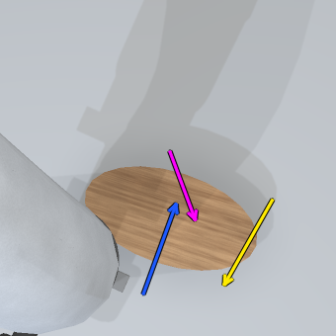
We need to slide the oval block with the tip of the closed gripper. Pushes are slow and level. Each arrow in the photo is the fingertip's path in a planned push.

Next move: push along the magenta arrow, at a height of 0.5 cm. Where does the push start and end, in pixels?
From (169, 151) to (195, 219)

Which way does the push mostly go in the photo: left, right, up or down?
down

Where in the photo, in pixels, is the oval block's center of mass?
(170, 218)

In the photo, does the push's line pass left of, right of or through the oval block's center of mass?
Right of it

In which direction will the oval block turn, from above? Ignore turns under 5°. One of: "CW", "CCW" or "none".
CW
